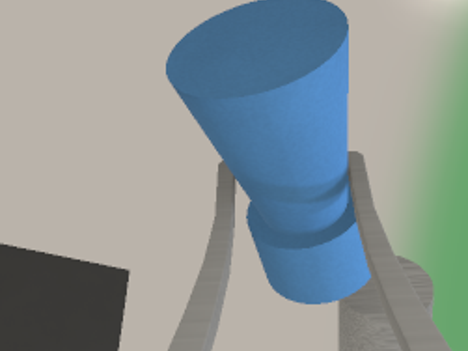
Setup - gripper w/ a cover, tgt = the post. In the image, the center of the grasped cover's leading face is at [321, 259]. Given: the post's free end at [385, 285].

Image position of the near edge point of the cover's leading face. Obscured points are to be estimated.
[320, 304]

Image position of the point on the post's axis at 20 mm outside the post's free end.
[388, 210]

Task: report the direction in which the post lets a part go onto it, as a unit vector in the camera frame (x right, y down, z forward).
[0.08, 0.87, 0.48]

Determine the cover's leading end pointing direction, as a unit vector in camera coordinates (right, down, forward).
[0.29, 0.82, 0.49]

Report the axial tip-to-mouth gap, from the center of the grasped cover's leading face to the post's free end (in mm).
6 mm

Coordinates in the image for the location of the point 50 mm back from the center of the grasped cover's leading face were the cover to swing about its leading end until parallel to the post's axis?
[318, 48]

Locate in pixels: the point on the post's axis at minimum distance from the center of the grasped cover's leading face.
[386, 264]

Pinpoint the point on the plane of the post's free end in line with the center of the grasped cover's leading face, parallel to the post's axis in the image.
[322, 280]

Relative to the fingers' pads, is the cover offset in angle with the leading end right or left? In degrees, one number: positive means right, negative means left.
10

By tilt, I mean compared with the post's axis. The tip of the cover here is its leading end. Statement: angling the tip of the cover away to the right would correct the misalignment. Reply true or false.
false

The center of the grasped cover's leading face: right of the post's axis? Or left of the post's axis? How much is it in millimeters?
left, 13 mm

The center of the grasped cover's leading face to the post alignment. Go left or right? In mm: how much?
right, 13 mm

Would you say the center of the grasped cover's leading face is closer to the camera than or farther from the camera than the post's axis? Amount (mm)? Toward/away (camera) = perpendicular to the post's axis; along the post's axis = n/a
0 mm

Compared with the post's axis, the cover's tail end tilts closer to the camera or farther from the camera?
closer

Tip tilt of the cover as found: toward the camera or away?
As found, the tip is tilted 4° away from the camera.

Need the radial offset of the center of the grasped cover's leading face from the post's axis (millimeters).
13 mm
